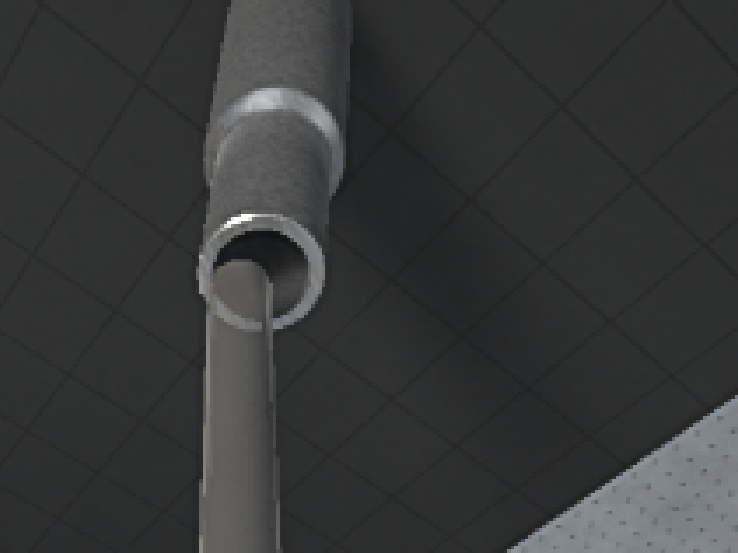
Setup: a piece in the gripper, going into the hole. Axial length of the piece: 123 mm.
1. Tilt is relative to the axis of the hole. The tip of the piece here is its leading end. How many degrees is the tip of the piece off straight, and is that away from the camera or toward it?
5.7°, away from the camera

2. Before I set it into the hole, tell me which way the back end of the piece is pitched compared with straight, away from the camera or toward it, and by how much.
Toward the camera by 5.7°

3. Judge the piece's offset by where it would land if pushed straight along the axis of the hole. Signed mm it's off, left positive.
3.2 mm

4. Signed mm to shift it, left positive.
-3.2 mm

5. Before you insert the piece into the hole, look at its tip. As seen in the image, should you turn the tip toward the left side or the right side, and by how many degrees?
The right side, 3.9 degrees

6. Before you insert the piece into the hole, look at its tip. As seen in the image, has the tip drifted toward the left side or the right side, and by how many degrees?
The left side, 3.9 degrees

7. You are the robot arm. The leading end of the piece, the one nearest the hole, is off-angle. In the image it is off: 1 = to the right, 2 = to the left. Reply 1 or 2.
2
